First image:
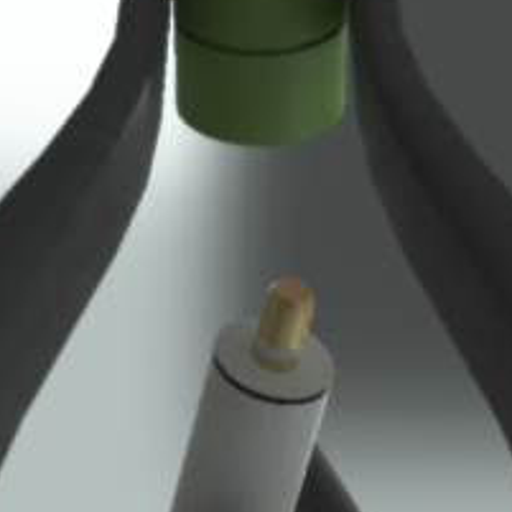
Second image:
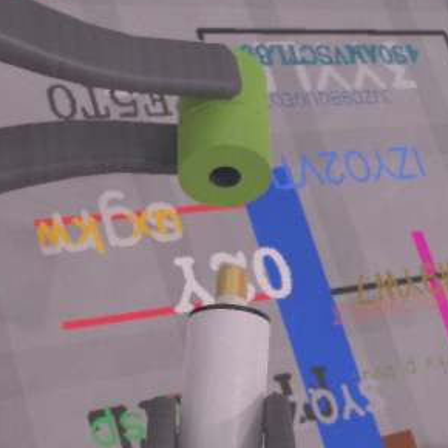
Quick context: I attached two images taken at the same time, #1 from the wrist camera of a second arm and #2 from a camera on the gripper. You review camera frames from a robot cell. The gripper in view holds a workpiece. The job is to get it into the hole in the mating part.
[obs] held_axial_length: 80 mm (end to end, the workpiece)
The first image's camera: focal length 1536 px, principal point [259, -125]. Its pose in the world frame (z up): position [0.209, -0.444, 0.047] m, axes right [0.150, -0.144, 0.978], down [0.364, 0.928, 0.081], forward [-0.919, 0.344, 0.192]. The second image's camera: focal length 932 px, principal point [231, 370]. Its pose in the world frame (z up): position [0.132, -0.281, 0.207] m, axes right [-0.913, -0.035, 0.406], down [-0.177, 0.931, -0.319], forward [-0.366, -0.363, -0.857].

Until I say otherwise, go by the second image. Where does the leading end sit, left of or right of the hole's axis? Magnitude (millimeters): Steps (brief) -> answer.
Leading end at [233, 269], hole at [224, 177]
Gap along the axis ≈ 22.0 mm
Pushed straight in, it lands at [230, 164]
Its miss has a component of 5.5 px right
Scale that way ≈ 5.78 px/mm
Offset = 5.5 / 5.78 = 1.0 mm
Answer: 1.0 mm right
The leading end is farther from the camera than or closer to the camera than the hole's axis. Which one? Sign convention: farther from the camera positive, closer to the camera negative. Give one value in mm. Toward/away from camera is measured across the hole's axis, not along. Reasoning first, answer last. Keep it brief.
The second image: leading end at [233, 269], hole at [224, 177]
The first image: leading end at [293, 289], hole at [259, 101]
Let g be the gap along the axis, d the offset away from the second image's camera, and s the offset to the right in the second image
s ≈ 0.9 mm
In the second image it looks 14.5 mm out along the axis: 0.76 g + 0.65 d = 14.5
In the first image it looks 3.4 mm across the axis (right is positive): -0.96 d + 0.28 s = 3.4
Solving: g = 21.9 mm, d = -3.3 mm
Answer: -3.3
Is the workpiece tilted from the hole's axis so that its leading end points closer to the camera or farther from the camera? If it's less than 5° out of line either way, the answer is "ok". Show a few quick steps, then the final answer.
If it were straight, the workpiece would be seen about 55° from end-on
It's seen about 67° from end-on
Its tail end leans 67 - 55 = 12° farther from the camera, so its leading end points closer to the camera
Answer: closer
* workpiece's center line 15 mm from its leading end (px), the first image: [260, 408]
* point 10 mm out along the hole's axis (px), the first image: [259, 189]
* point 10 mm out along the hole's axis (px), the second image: [226, 223]
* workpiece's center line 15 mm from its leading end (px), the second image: [226, 358]
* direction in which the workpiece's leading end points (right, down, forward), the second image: [0.07, -0.95, 0.29]
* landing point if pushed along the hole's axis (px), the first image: [295, 101]
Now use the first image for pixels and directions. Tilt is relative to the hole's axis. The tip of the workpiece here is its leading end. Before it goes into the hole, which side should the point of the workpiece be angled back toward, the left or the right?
It should be angled back toward the left.
